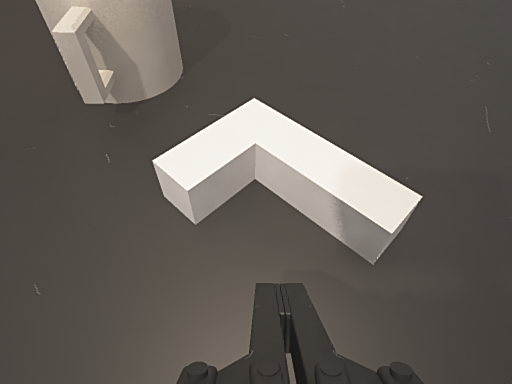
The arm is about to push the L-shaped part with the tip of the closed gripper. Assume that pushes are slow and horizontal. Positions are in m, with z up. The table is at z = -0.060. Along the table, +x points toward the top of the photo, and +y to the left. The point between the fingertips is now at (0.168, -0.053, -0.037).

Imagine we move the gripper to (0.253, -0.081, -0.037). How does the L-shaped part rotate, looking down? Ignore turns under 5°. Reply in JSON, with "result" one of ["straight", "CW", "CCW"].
{"result": "CCW"}

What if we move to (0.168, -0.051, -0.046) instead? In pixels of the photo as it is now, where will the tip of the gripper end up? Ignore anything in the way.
(272, 308)

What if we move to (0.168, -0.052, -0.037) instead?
(275, 299)
